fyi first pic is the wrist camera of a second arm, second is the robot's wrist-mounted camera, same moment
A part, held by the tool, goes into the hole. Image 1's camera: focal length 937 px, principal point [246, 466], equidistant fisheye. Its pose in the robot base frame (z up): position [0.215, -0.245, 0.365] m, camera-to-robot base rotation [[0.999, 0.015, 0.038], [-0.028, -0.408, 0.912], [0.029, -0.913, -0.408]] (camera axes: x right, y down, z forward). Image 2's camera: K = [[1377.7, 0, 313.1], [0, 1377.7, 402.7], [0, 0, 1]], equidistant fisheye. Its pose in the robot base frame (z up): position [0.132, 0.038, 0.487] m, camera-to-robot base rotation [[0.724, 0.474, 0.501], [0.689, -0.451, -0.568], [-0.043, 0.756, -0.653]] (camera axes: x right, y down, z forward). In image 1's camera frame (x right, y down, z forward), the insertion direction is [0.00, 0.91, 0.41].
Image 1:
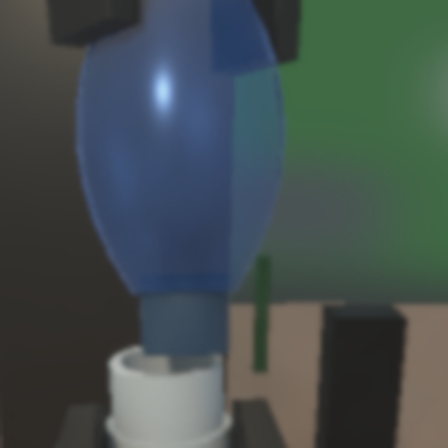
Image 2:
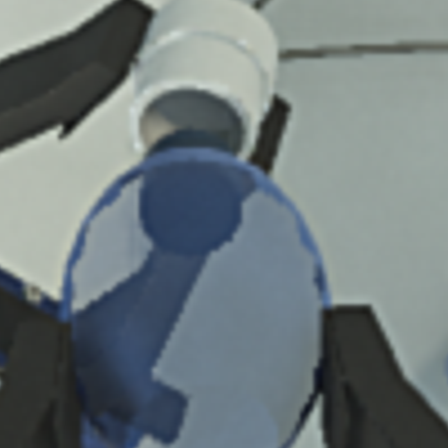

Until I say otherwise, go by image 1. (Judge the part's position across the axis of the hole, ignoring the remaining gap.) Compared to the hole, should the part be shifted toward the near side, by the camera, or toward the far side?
Toward the far side, 5 mm.
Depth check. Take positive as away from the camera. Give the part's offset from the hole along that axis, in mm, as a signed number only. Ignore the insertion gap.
-5
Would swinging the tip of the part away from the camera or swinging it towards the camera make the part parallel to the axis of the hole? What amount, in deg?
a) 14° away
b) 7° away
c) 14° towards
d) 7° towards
a
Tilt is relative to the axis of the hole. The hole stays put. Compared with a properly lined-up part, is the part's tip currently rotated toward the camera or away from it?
The tip is rotated 14° toward the camera.
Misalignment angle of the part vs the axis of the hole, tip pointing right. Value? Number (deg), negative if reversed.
0
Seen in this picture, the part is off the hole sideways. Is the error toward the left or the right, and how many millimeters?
Toward the right, 4 mm
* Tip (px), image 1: [186, 354]
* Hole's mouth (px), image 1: [166, 359]
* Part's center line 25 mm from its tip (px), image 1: [182, 215]
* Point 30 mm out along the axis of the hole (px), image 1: [161, 197]
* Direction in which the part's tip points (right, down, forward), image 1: [0.02, 0.99, 0.17]
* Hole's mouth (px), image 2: [191, 131]
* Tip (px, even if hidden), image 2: [189, 170]
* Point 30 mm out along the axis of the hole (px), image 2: [164, 255]
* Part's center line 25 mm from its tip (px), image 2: [192, 247]
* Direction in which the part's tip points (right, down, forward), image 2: [-0.10, -0.60, 0.80]
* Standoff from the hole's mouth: 2 mm
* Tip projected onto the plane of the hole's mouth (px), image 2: [191, 161]
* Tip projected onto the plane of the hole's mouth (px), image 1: [186, 366]
